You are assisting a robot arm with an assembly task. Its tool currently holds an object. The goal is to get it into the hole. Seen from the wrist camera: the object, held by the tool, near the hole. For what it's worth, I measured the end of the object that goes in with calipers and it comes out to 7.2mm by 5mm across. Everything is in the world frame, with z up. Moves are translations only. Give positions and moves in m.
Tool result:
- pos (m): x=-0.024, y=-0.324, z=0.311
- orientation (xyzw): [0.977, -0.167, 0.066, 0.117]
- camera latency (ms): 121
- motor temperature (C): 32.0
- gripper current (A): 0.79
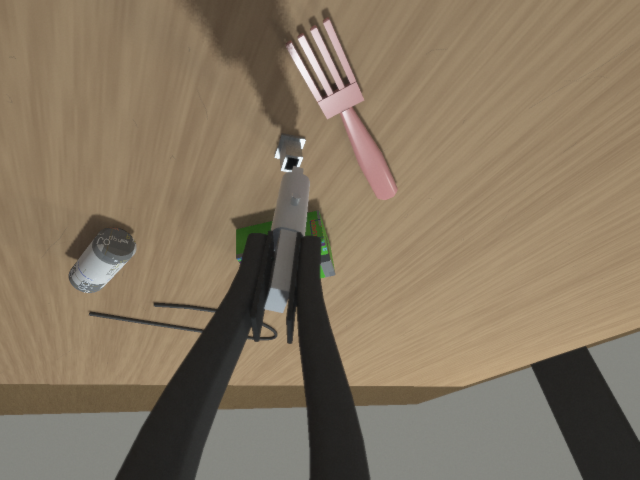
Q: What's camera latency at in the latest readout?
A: 121 ms
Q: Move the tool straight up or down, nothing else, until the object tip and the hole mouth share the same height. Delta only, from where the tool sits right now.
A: x=0.000, y=0.000, z=-0.007
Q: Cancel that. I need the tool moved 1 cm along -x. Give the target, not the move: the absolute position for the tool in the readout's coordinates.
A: x=-0.034, y=-0.324, z=0.311
